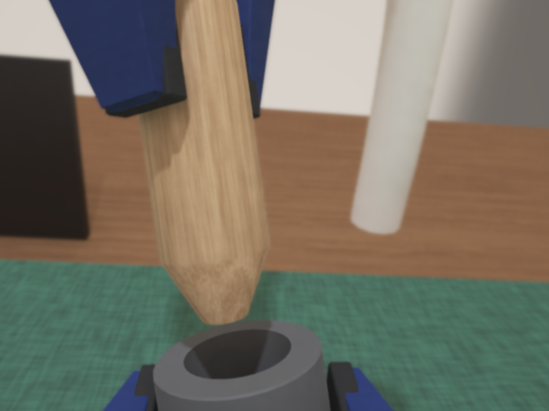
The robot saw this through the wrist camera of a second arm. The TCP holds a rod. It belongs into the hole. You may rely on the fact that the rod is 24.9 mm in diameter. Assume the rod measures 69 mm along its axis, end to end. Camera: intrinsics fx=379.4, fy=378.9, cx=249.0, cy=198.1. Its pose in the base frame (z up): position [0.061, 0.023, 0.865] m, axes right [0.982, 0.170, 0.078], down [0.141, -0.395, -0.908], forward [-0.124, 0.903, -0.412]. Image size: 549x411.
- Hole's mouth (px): (237, 351)
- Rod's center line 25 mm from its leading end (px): (209, 206)
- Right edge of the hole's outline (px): (290, 341)
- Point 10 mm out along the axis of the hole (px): (231, 309)
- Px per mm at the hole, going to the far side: 1.8
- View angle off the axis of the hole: 67°
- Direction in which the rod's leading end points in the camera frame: [0.14, 0.99, 0.02]
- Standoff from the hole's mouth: 9.4 mm
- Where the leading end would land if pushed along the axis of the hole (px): (230, 356)
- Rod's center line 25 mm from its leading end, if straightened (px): (208, 207)
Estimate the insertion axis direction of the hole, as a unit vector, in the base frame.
[0.28, -0.34, -0.90]
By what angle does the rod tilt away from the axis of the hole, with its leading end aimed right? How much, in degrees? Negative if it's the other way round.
0
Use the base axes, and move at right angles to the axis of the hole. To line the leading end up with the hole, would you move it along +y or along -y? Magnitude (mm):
2.5 mm +y
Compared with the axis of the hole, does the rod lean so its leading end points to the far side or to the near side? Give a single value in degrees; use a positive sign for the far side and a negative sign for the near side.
-1
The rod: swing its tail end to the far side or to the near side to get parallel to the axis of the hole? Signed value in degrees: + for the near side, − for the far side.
+1
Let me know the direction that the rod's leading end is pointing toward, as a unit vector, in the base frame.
[0.27, -0.35, -0.90]
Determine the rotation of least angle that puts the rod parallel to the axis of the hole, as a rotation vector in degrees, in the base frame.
[1, 0, 0]
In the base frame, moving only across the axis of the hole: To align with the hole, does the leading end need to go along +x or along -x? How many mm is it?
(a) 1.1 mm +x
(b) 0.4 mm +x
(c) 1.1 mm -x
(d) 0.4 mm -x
a
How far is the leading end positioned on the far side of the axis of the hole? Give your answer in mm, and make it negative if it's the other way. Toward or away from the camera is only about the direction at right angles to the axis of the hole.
-2.2
